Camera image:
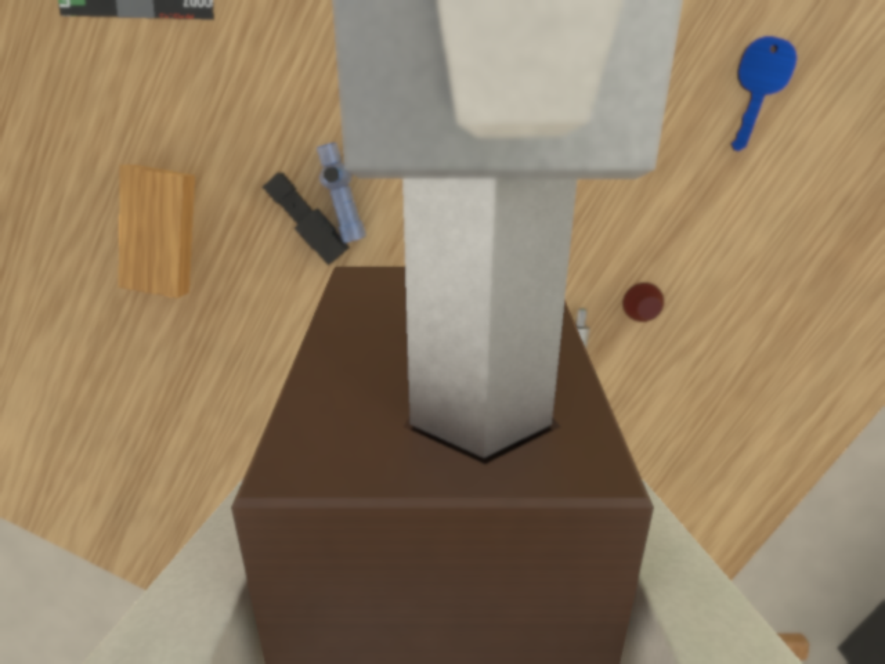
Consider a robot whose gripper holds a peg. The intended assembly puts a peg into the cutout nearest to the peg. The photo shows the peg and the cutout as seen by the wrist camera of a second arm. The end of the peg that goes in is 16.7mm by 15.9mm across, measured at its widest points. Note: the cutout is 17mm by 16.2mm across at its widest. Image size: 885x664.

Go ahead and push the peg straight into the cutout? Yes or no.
Yes. It's lined up and straight, so slide it straight in.
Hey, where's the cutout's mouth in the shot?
(480,411)
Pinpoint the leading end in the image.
(479,410)
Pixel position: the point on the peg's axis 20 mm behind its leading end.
(485,257)
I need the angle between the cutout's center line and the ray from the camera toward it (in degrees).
55
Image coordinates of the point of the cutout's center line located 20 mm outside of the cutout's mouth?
(485,258)
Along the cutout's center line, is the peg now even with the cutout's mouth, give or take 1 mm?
Yes
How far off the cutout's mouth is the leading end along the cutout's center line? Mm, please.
0.2 mm
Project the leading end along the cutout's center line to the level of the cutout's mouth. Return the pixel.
(479,411)
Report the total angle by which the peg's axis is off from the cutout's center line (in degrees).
0
